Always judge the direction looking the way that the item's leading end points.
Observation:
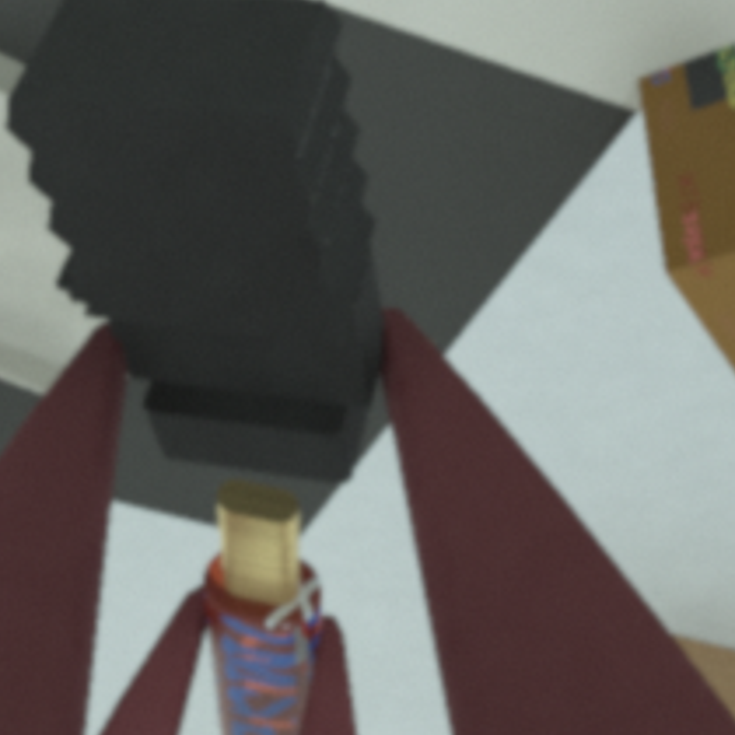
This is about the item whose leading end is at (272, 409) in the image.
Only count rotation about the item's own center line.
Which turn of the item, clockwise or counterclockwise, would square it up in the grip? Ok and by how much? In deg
17.5 degrees counterclockwise
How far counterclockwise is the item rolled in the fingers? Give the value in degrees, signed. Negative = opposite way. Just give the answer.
-17.5
